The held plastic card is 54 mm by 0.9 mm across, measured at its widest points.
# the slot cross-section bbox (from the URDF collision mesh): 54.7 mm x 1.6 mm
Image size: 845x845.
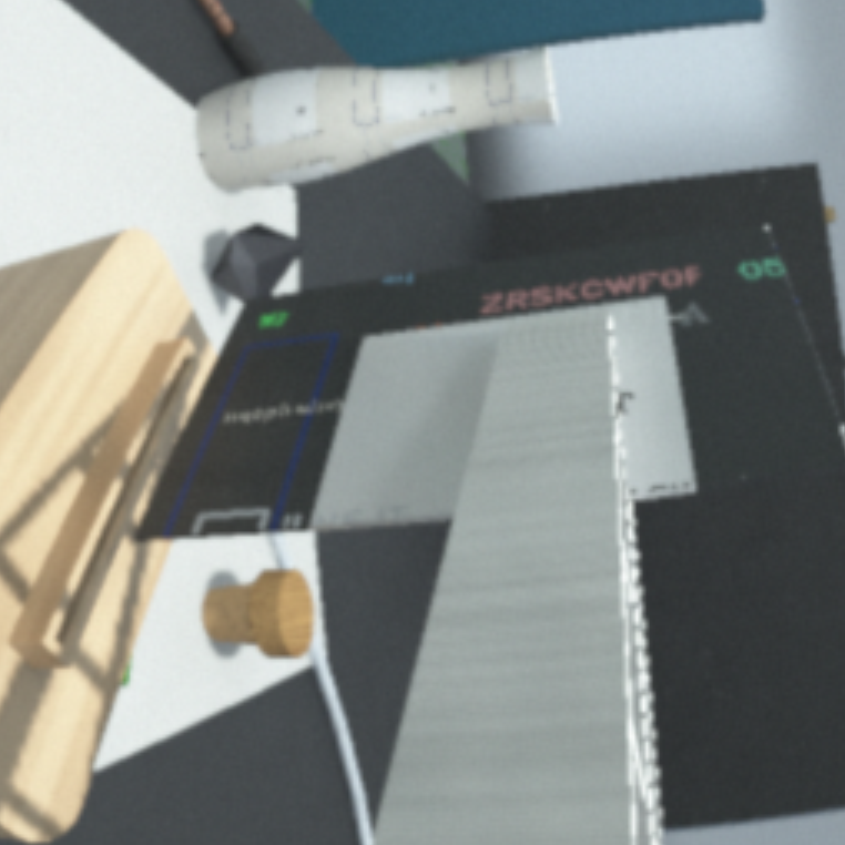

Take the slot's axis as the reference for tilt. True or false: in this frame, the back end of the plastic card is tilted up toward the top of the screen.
False

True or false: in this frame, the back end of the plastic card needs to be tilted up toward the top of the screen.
True

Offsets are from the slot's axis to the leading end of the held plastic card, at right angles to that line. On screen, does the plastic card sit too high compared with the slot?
Yes

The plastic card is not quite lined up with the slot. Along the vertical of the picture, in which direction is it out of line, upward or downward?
Upward

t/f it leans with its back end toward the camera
false

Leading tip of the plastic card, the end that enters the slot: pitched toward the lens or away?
Toward the lens

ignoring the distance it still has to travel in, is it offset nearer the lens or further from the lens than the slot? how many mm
further from the lens, 11.9 mm

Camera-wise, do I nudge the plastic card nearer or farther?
nearer

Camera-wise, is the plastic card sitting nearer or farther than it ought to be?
farther
